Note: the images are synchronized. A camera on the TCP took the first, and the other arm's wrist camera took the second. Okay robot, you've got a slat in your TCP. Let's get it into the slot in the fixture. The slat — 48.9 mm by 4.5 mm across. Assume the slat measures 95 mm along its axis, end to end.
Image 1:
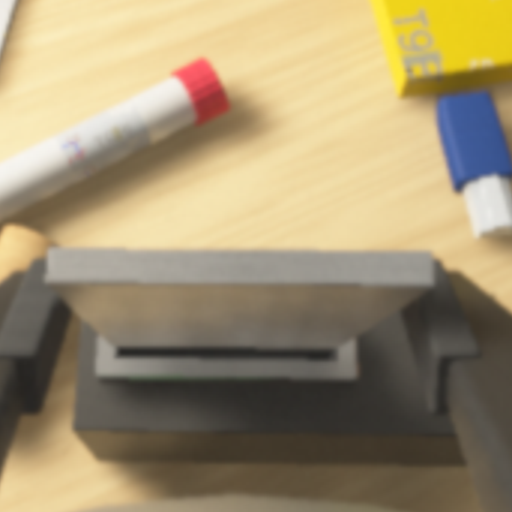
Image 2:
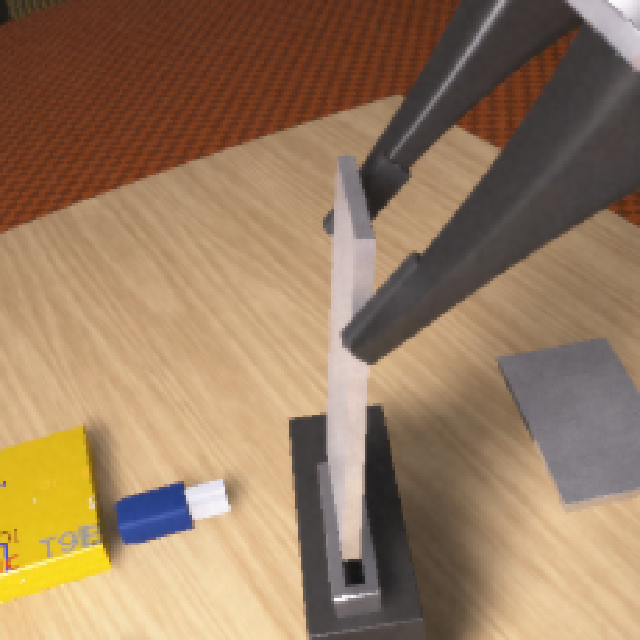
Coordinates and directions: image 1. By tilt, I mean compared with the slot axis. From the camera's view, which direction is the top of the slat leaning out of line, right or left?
Right

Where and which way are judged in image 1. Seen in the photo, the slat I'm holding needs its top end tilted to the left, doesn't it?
Yes

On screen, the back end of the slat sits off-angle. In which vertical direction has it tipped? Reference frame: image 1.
Down

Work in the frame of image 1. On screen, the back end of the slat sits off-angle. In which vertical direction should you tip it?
Up
